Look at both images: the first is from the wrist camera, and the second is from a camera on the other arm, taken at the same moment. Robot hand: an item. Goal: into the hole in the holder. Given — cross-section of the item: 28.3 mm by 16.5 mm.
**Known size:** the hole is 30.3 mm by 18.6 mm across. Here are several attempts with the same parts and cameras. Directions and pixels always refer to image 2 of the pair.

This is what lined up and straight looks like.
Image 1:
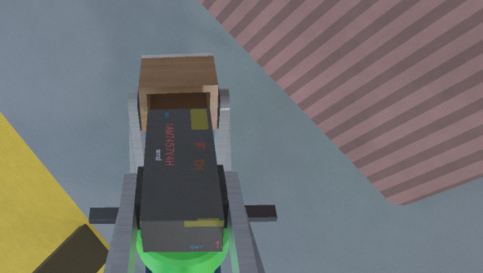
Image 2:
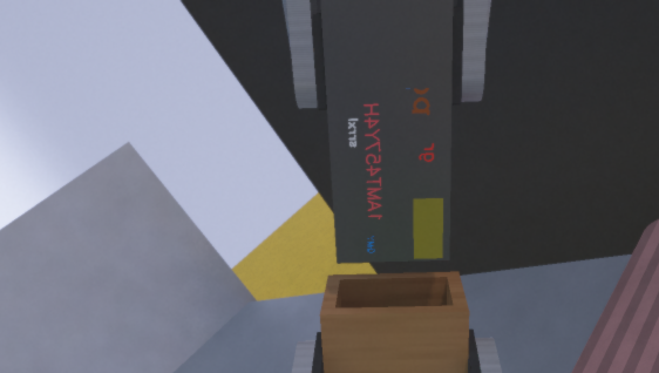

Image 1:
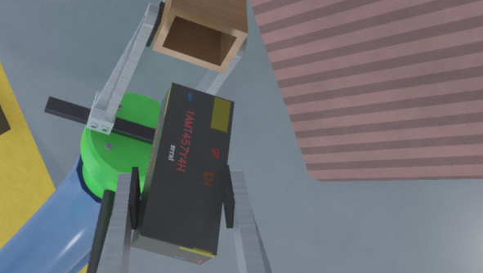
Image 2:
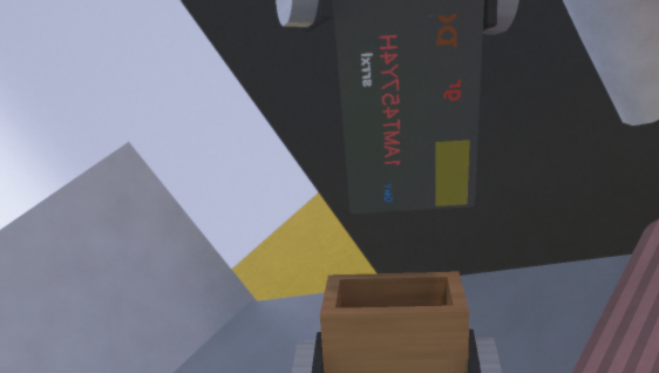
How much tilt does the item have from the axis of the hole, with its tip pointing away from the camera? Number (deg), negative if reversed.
12
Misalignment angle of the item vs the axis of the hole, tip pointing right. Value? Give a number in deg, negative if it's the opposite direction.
1
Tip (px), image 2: (409, 193)
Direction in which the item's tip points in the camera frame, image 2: [0.07, 0.81, 0.58]

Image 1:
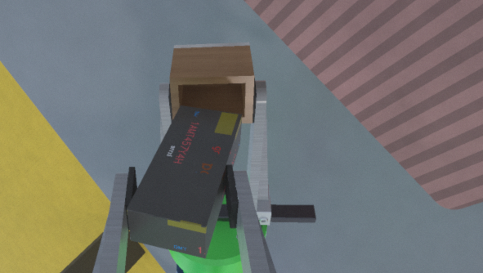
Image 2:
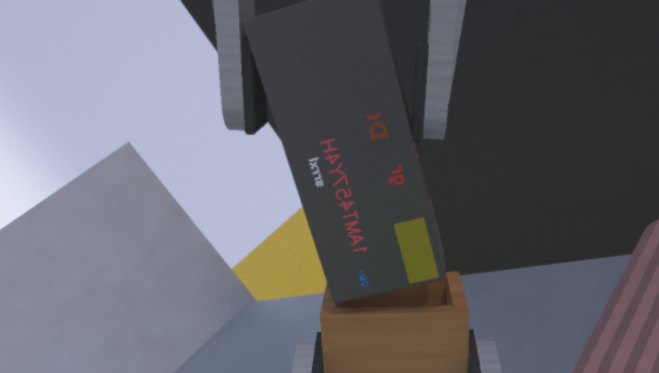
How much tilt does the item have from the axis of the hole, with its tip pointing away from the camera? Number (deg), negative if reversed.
0
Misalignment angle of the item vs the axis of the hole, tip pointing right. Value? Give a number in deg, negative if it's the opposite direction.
13
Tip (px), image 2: (390, 277)
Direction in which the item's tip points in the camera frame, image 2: [0.27, 0.89, 0.37]
